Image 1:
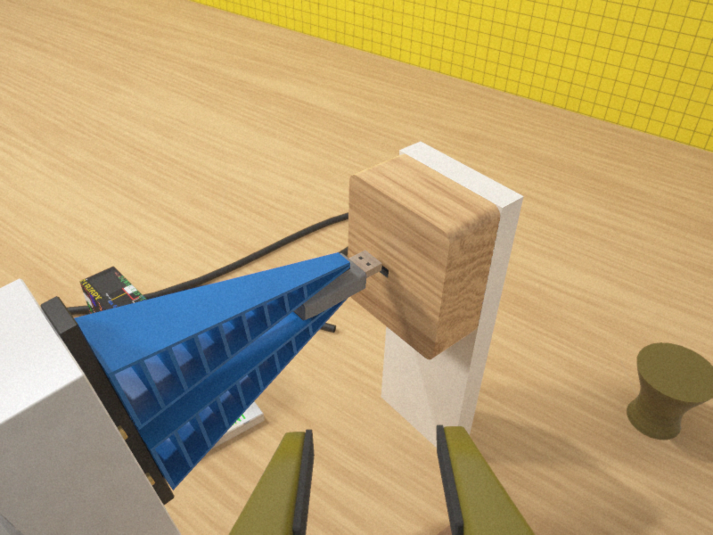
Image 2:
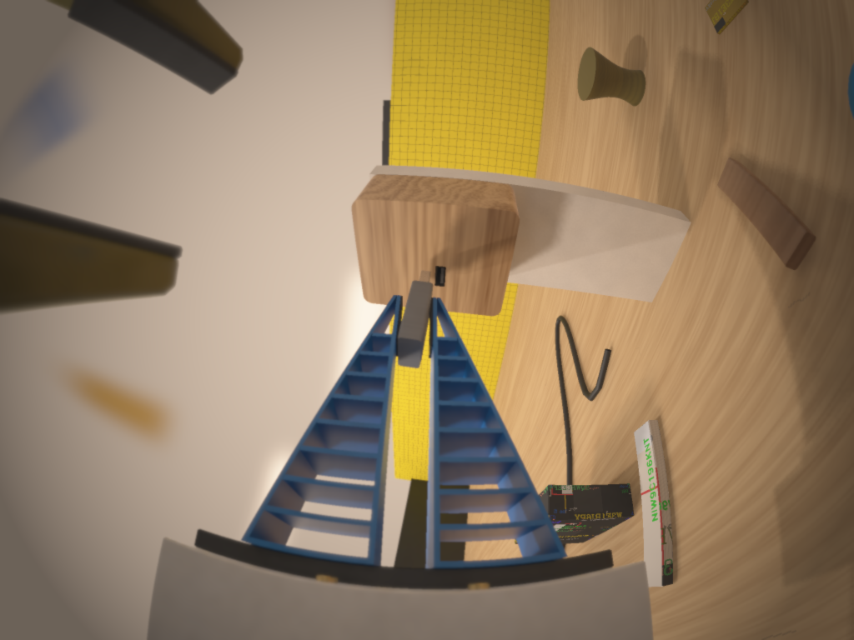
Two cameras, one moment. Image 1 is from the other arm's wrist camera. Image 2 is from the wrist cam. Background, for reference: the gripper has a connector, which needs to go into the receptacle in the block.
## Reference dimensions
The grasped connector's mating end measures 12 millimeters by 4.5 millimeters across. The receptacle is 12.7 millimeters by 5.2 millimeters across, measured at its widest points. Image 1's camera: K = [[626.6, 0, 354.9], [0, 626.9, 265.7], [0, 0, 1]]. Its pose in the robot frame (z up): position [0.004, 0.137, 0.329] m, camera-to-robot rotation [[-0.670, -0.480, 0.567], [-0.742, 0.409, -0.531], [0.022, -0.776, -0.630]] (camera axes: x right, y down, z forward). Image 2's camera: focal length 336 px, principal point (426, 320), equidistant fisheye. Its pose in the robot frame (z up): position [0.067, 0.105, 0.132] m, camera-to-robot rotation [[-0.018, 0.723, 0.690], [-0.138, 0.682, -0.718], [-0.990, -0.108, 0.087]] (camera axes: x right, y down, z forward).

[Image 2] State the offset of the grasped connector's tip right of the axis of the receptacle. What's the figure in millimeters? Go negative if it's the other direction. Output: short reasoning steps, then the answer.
Tip at (425, 280), receptacle at (440, 276)
Gap along the axis ≈ 4.2 mm
Pushed straight in, it lands at (426, 274)
Its miss has a component of 13.7 px left
Scale that way ≈ 2.03 px/mm
Offset = 13.7 / 2.03 = 6.7 mm
Final answer: -6.7
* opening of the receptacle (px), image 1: (379, 267)
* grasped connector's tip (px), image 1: (373, 259)
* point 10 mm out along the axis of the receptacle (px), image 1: (363, 276)
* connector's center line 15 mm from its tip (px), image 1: (348, 272)
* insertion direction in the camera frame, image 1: [0.76, -0.39, 0.51]
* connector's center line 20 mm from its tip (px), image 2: (419, 308)
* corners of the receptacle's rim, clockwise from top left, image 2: (435, 265), (446, 266), (444, 287), (434, 285)
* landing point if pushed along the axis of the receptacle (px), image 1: (380, 256)

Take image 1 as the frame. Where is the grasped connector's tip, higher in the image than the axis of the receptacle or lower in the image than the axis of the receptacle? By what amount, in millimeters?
4.4 mm higher

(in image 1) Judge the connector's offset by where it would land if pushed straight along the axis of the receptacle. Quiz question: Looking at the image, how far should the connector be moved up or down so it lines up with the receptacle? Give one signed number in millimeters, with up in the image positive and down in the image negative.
-4.4 mm
